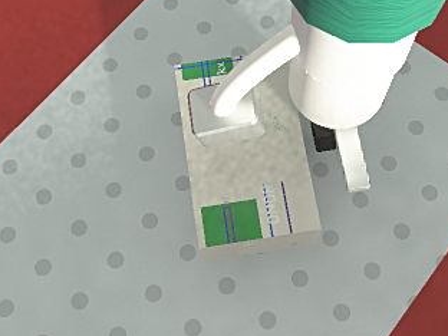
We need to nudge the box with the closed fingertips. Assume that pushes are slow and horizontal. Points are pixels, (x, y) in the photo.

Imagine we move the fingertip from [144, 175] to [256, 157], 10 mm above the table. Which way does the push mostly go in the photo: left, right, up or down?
right

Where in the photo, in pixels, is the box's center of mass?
[244, 153]

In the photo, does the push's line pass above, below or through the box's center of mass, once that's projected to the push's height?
Through it

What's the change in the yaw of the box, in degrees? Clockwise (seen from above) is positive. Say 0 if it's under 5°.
0
